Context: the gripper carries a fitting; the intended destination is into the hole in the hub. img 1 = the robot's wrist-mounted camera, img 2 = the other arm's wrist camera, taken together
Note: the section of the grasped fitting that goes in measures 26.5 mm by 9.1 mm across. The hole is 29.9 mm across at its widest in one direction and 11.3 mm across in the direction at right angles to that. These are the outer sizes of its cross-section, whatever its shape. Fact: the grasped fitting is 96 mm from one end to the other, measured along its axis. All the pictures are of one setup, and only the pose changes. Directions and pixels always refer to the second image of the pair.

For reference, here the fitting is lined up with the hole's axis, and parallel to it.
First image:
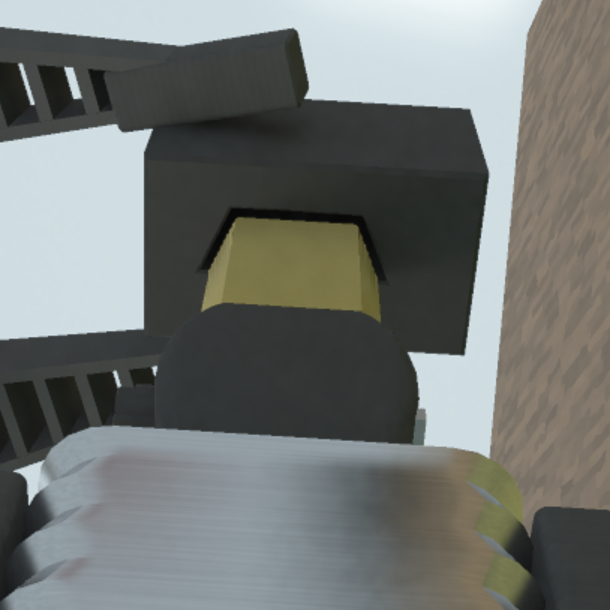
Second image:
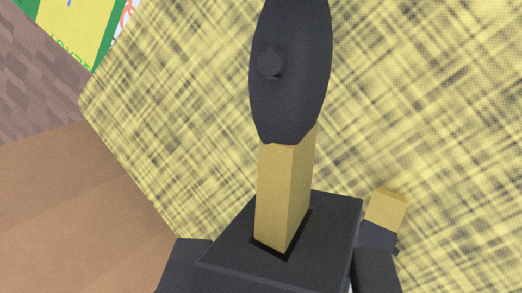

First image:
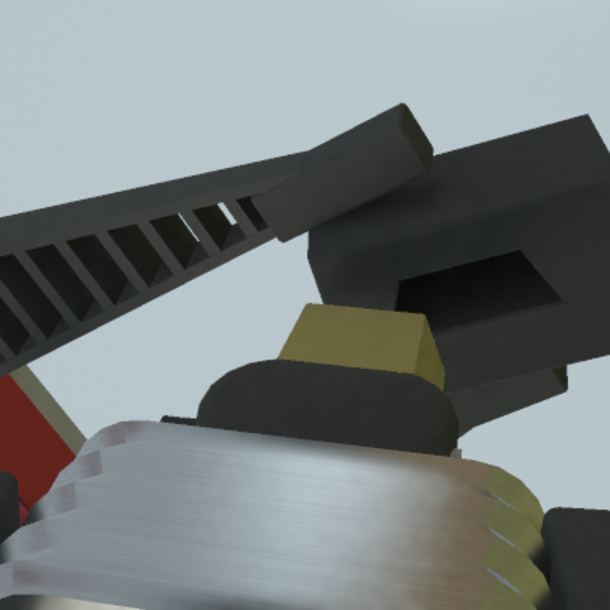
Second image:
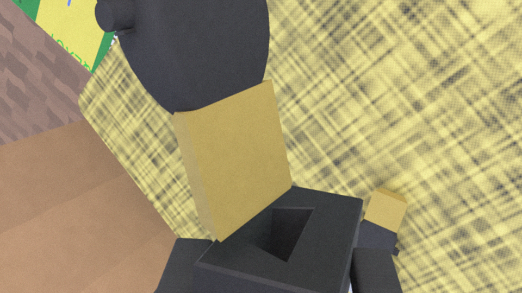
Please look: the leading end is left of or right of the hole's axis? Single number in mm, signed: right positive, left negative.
-9.3
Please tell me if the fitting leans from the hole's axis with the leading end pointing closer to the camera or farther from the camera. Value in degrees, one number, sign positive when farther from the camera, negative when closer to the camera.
0
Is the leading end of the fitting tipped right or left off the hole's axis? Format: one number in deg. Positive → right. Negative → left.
15
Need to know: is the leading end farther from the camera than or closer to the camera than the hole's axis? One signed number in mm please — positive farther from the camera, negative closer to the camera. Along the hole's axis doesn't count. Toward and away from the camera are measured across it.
-15.0

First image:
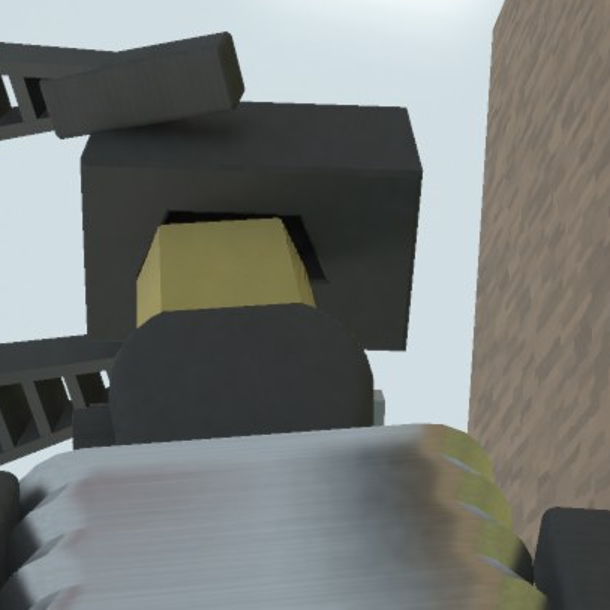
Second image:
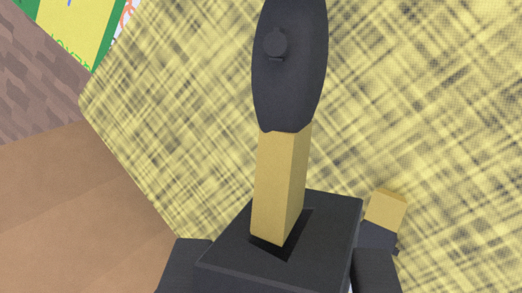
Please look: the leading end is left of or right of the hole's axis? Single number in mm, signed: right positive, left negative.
-1.3
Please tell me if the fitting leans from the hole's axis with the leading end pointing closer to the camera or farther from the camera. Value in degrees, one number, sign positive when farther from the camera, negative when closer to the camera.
-6
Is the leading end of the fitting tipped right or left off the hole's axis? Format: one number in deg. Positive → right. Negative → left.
-1
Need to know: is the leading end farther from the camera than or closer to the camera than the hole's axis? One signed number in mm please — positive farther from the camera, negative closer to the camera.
-1.8
